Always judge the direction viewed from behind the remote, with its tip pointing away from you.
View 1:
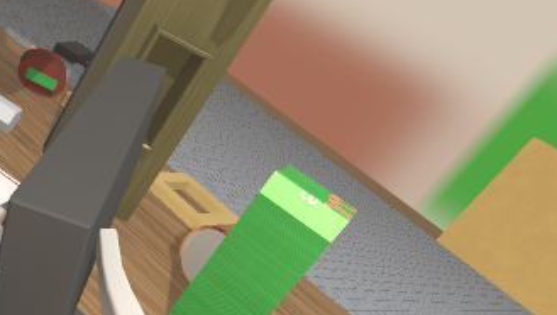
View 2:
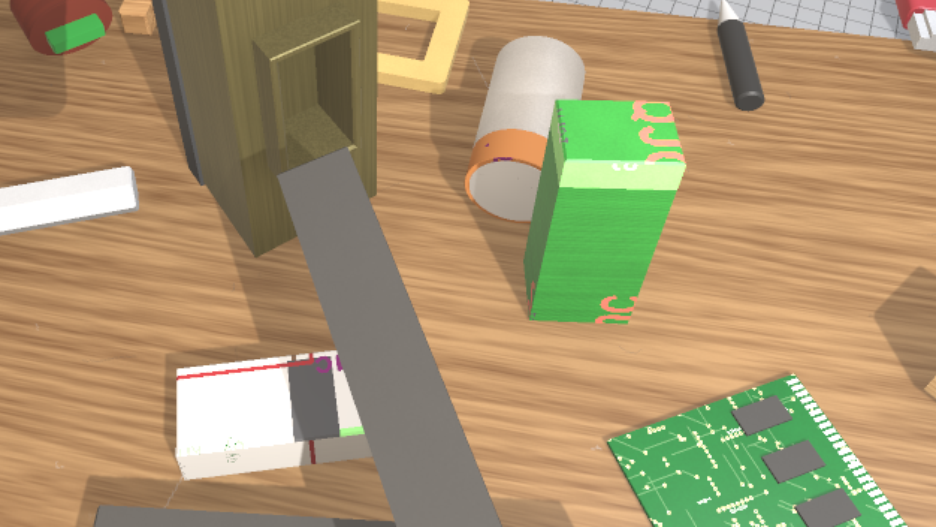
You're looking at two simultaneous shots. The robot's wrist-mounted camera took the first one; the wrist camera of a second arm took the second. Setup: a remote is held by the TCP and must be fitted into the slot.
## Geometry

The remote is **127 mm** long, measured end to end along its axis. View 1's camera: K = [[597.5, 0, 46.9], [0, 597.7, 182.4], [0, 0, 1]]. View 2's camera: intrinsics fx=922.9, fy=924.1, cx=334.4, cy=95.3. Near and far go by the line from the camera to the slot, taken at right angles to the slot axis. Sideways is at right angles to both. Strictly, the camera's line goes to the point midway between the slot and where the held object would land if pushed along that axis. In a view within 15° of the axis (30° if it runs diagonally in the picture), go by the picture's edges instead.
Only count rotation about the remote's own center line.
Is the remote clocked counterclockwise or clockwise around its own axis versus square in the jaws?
Clockwise
